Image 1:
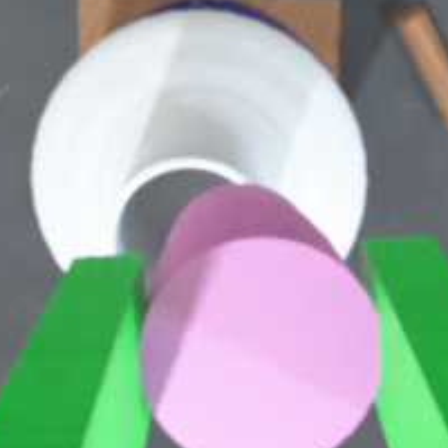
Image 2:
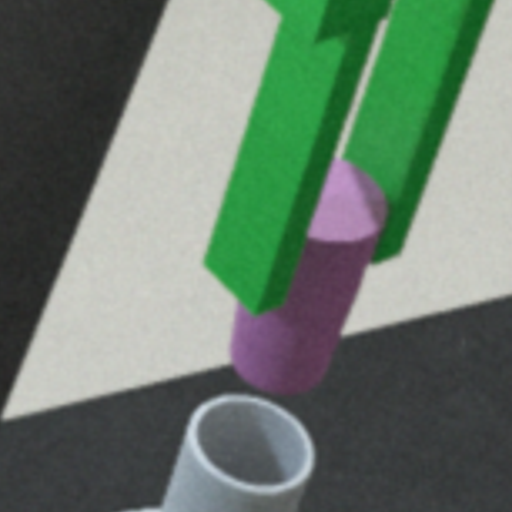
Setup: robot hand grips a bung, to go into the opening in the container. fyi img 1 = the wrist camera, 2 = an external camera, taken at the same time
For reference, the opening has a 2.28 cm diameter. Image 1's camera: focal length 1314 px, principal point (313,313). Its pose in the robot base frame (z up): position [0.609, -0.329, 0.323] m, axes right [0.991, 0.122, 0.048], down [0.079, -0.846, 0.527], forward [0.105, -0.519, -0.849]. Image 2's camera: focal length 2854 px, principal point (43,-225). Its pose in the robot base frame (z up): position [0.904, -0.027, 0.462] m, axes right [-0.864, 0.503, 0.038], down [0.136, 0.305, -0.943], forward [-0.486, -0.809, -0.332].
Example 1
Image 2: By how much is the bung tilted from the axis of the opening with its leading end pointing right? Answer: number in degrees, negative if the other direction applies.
2.2

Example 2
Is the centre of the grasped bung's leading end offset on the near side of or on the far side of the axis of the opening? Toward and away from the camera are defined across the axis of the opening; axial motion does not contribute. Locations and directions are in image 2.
Near side

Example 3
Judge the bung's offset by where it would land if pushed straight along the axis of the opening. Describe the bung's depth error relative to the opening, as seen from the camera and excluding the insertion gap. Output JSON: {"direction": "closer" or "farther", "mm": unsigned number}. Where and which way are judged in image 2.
{"direction": "closer", "mm": 9.0}

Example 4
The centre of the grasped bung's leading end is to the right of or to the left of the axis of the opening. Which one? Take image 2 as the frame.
Left

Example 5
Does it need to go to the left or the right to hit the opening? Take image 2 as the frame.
right
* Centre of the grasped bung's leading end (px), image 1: (241,255)
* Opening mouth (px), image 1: (190,242)
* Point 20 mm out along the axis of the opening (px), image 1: (185,273)
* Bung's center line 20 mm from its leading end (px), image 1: (250,297)
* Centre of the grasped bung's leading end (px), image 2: (277,358)
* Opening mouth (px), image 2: (251,442)
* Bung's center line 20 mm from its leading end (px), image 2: (299,282)
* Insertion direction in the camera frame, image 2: [-0.20, 0.82, 0.54]
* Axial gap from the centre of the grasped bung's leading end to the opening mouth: 31.5 mm
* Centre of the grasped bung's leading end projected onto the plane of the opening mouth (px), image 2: (237,471)
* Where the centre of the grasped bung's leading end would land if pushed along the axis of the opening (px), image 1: (240,209)

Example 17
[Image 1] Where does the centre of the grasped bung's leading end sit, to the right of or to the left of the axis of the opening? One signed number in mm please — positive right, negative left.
7.5

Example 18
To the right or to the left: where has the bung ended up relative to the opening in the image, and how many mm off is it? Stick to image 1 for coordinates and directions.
To the right, 7.5 mm
